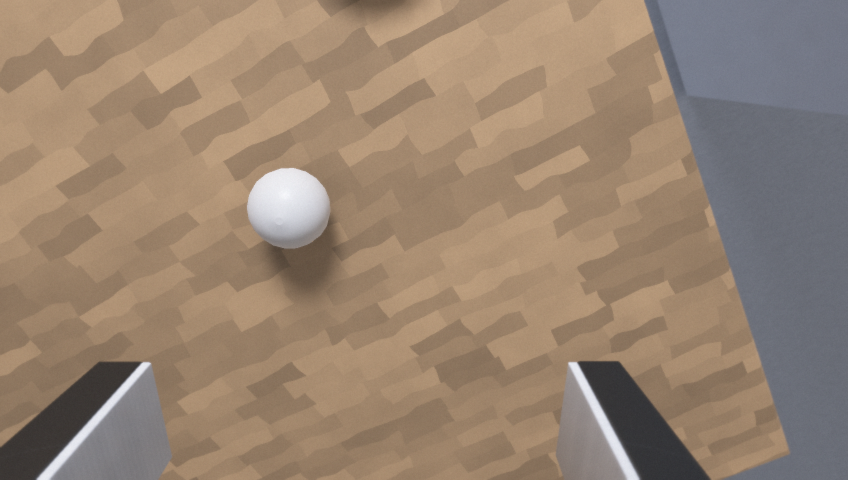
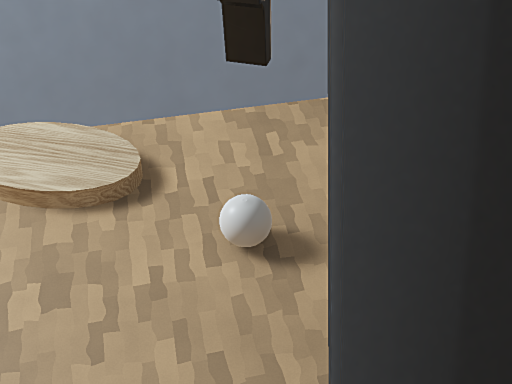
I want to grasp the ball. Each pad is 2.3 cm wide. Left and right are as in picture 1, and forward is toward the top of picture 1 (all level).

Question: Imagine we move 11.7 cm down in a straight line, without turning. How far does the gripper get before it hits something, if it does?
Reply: About 10.0 cm
